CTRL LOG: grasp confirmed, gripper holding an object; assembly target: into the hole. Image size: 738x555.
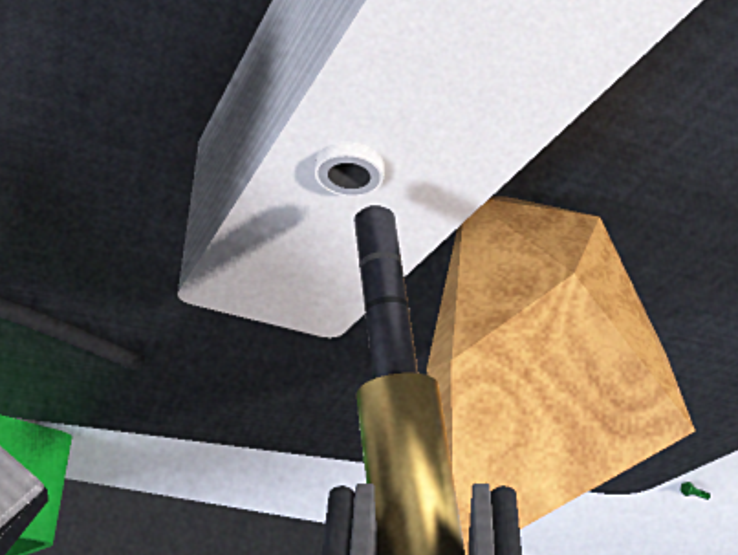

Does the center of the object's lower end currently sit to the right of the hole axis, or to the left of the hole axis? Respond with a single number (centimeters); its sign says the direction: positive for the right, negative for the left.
0.40
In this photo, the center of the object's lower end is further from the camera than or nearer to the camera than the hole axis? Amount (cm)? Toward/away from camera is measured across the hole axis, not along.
0.03 cm further
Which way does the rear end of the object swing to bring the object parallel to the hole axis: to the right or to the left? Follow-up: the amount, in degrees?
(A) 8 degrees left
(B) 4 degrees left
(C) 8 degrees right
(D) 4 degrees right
A
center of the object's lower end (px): (373, 213)
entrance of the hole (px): (349, 176)
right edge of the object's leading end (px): (388, 212)
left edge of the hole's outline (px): (327, 174)
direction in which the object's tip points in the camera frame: [-0.16, -0.91, 0.39]
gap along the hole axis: 0.64 cm
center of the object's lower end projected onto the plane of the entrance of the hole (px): (375, 179)
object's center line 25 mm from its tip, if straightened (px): (368, 360)
